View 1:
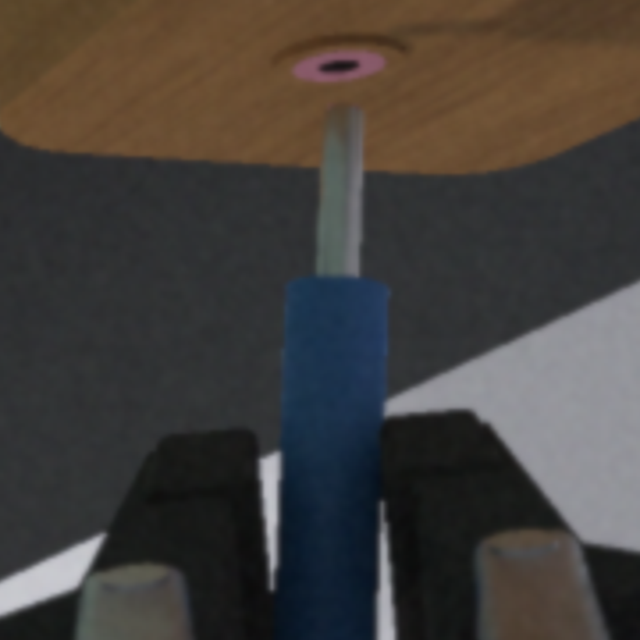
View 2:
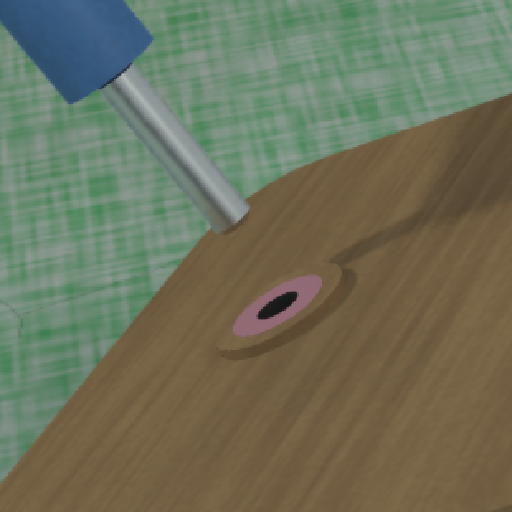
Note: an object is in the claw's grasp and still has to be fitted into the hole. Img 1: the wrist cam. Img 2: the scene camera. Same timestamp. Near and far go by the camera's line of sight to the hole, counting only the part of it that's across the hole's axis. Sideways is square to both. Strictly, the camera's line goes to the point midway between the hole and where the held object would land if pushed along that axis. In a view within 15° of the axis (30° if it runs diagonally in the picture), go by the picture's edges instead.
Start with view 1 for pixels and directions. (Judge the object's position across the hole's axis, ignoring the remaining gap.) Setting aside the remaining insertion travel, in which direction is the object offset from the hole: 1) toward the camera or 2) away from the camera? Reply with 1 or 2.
1
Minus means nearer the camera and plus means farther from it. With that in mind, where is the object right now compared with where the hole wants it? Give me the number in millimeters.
-7 mm
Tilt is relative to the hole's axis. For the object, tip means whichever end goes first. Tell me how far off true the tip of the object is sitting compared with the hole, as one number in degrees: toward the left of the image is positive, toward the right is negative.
-7°
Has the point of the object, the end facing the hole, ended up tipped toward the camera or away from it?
Away from it
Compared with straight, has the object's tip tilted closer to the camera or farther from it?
Farther from the camera.
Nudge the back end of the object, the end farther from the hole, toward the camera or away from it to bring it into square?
Away from it
